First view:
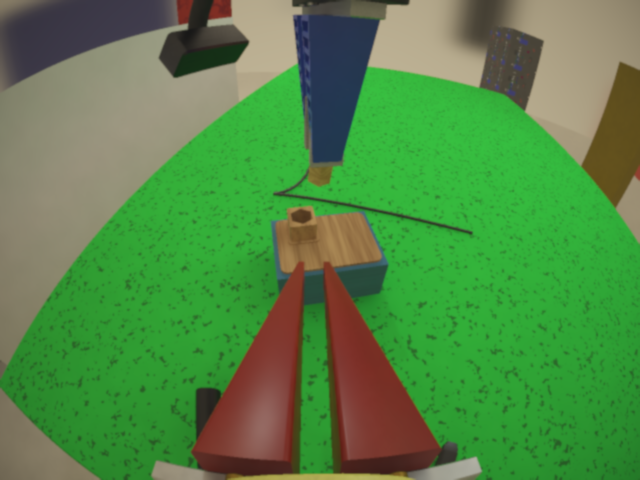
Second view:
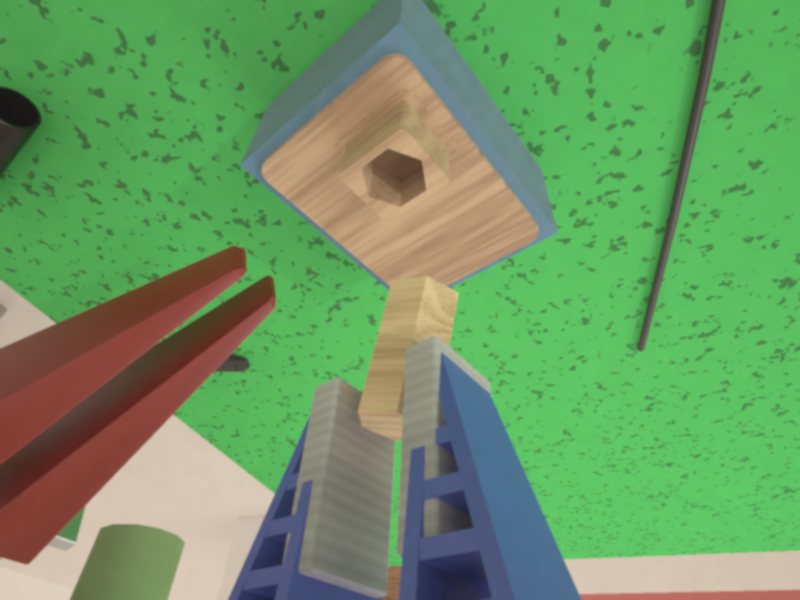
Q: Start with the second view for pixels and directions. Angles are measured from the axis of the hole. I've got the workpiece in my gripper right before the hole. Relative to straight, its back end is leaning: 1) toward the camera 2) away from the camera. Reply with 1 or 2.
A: 2

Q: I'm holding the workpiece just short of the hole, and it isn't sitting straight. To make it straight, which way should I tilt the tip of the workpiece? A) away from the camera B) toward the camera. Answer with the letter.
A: A

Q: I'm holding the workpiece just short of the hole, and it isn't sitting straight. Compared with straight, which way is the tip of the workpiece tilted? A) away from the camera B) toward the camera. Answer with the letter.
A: B

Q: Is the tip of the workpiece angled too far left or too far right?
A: Too far right

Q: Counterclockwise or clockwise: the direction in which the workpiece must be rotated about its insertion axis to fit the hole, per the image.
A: counterclockwise

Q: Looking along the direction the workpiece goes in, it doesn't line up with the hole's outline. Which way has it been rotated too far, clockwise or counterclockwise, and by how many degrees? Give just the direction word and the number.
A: clockwise 13.1

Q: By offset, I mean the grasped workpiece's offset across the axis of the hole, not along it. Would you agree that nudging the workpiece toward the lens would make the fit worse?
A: No

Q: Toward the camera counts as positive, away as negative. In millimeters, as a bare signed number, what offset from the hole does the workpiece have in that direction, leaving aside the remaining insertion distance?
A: -9

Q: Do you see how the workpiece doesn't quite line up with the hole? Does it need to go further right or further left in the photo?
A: It needs to go further left.

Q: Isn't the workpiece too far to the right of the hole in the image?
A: Yes

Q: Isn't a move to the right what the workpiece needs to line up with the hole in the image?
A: No
